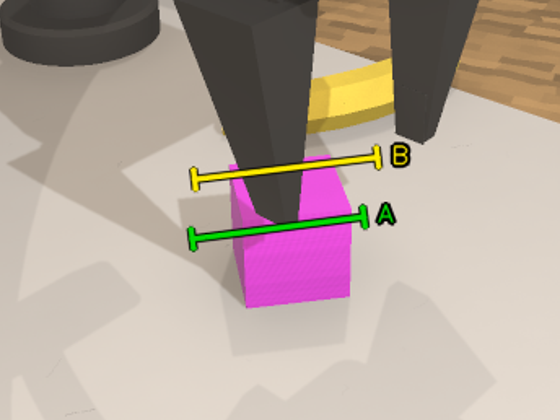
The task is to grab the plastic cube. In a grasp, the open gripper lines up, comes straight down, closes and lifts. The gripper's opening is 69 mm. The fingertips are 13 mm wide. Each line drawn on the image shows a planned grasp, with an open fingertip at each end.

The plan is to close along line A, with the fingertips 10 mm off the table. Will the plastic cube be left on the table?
No
